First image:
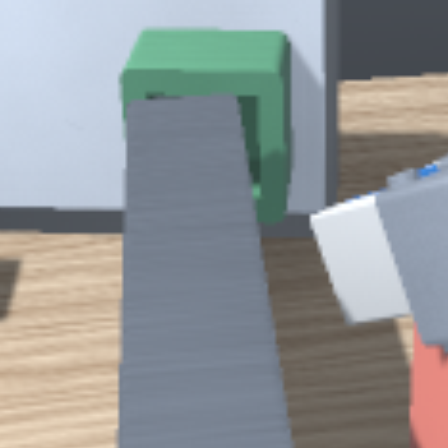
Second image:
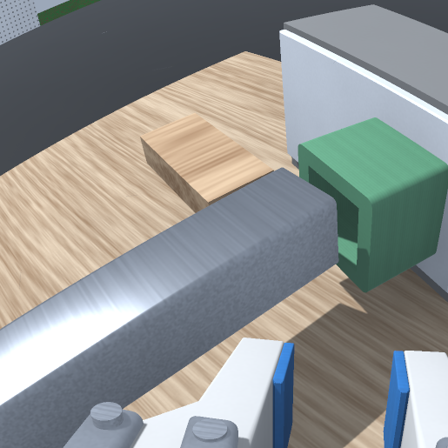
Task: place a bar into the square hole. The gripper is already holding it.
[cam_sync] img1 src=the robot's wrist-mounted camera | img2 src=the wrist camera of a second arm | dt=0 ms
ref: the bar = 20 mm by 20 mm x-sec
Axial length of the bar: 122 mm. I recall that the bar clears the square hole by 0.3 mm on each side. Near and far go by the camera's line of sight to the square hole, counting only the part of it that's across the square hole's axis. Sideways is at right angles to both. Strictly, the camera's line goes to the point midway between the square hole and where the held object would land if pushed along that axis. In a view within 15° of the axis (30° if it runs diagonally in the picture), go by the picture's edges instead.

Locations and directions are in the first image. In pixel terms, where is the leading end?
(187, 149)

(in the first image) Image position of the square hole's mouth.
(205, 148)

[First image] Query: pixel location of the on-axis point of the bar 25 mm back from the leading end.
(191, 206)

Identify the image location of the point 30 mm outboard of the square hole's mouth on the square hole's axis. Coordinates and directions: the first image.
(186, 217)

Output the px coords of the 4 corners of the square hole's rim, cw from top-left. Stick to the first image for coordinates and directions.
(146, 94), (257, 96), (261, 200), (155, 198)

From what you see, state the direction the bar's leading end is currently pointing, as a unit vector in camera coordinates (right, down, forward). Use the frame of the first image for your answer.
[-0.14, -0.59, 0.79]

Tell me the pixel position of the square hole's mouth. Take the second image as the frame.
(332, 218)

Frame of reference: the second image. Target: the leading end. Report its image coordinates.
(309, 215)

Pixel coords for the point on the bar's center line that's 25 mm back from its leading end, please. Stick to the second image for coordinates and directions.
(224, 266)

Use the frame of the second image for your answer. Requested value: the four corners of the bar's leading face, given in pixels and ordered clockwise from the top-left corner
(279, 165), (336, 199), (338, 265), (287, 228)

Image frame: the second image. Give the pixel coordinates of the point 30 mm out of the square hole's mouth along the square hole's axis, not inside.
(223, 269)

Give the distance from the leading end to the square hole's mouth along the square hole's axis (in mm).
5

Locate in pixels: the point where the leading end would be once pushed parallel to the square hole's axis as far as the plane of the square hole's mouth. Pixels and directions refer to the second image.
(326, 207)

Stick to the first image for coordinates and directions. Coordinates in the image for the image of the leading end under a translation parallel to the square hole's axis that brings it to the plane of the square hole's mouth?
(191, 139)

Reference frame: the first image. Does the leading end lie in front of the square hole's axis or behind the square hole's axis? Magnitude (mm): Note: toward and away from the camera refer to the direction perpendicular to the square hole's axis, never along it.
1 mm in front

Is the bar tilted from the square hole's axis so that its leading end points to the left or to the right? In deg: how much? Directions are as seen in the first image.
7.9 degrees left

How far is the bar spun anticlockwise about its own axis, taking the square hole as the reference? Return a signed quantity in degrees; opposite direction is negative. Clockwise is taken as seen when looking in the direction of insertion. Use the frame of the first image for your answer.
2.1

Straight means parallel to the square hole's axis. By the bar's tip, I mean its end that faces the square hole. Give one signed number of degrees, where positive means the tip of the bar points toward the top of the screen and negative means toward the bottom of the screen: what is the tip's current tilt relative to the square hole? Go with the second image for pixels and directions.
6.0
